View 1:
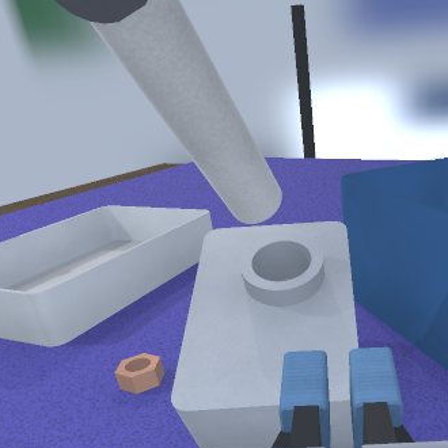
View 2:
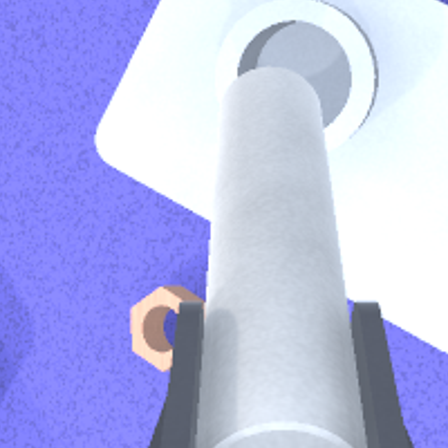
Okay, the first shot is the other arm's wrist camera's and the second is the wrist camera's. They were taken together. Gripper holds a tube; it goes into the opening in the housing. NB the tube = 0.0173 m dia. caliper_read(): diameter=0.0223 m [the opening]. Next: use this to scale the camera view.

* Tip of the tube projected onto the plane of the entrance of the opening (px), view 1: (270, 265)

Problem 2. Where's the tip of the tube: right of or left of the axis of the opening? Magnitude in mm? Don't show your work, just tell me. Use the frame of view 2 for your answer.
Right, 0.3 mm
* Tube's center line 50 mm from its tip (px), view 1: (171, 66)
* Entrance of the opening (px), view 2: (293, 79)
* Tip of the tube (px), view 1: (256, 200)

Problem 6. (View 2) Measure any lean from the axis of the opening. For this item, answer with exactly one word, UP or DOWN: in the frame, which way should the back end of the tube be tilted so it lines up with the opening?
UP
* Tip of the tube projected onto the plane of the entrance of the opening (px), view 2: (295, 104)
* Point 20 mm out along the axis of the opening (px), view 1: (273, 216)
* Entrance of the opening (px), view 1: (281, 260)
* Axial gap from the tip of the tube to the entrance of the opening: 28.2 mm
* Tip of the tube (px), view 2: (270, 114)

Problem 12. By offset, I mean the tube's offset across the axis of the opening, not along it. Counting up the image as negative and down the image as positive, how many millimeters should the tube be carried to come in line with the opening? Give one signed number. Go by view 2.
-4.9 mm

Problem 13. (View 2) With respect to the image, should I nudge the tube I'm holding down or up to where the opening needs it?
up
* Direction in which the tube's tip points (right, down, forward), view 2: [0.00, -0.41, 0.91]
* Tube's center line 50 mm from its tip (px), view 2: (274, 259)
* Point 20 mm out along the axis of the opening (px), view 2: (276, 83)

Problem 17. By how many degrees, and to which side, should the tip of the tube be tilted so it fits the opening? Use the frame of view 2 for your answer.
10° to the right

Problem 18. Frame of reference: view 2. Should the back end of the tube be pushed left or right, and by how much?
Left, 10°
